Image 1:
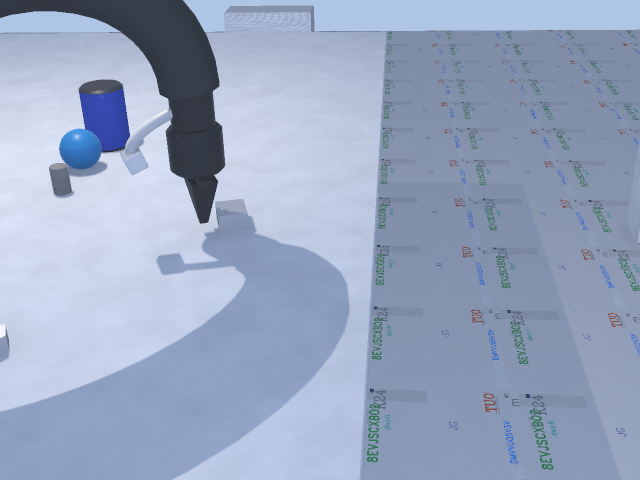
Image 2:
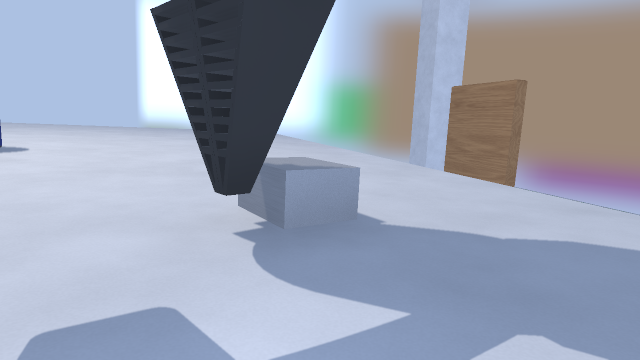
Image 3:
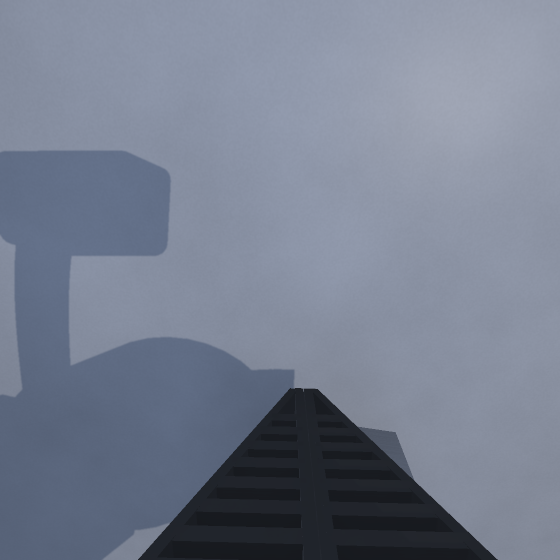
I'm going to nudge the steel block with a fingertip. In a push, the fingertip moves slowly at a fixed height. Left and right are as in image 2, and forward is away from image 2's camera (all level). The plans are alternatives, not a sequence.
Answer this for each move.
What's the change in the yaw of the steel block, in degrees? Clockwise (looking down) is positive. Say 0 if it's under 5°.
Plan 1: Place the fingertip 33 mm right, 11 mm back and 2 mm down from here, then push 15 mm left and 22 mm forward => 15
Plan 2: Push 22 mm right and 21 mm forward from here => -16
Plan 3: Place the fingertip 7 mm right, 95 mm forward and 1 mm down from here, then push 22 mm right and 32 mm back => 15
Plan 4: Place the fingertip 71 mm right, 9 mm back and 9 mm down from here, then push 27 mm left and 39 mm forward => -14
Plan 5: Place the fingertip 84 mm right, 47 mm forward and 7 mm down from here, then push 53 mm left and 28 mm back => 43
